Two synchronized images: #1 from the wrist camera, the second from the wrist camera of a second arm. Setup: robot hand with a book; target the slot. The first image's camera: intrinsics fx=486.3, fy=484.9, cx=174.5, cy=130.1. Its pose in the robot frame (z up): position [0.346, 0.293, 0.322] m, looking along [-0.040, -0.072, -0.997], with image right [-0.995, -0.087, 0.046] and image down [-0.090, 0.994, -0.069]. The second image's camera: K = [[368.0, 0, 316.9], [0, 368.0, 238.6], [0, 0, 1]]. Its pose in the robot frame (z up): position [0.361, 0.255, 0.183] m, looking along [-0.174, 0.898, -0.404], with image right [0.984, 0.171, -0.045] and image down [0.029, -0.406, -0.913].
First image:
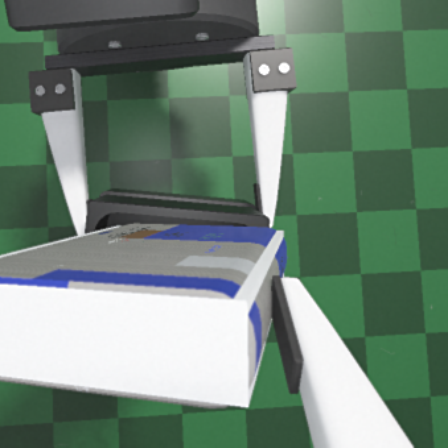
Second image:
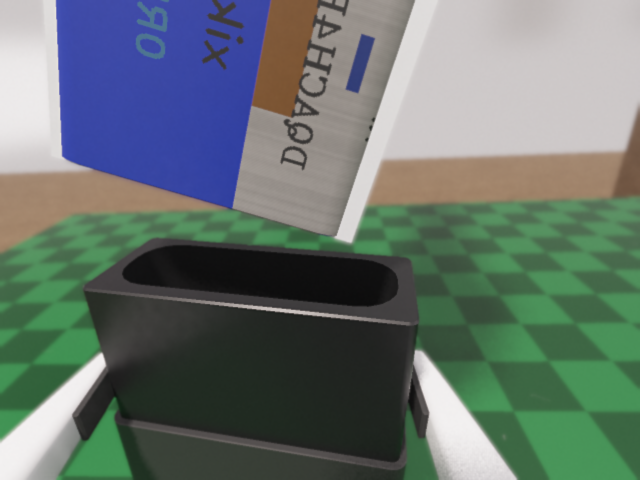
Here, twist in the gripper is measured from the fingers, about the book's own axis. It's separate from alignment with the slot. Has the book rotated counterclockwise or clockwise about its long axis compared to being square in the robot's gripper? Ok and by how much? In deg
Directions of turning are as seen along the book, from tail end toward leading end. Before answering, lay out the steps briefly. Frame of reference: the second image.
Across its leading end, its midline runs from (73, 147) to (350, 227)
Square in the fingers, that would run from (72, 147) to (350, 227)
So it's rolled about 0°
=> 0°
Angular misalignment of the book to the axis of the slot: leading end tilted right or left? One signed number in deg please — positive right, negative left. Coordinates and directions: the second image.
-14
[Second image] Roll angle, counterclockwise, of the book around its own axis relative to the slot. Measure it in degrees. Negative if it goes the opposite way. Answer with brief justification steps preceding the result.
Across its leading end, its midline runs from (73, 147) to (350, 227)
Matched to the slot, that would run from (82, 144) to (349, 232)
So it's rolled about 5° counterclockwise
=> 5
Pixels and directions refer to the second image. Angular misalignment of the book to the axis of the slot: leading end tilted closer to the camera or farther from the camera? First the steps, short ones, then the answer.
If it were straight, the book would be seen about 74° from end-on
It's seen about 68° from end-on
Its tail end leans 74 - 68 = 6° closer to the camera, so its leading end points farther from the camera
=> Farther
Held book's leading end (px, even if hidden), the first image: (198, 249)
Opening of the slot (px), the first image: (175, 244)
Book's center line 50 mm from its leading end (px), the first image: (147, 281)
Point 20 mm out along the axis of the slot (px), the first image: (175, 254)
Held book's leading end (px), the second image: (213, 187)
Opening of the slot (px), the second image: (258, 271)
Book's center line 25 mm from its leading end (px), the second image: (235, 46)
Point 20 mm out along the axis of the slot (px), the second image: (251, 180)
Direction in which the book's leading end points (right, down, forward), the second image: [-0.27, 0.86, 0.44]
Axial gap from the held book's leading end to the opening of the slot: 18.8 mm
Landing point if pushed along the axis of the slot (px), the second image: (223, 272)
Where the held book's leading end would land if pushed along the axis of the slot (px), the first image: (195, 240)
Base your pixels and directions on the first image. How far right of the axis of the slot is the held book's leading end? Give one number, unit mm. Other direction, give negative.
7.2
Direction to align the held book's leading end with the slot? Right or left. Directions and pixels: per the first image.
Left
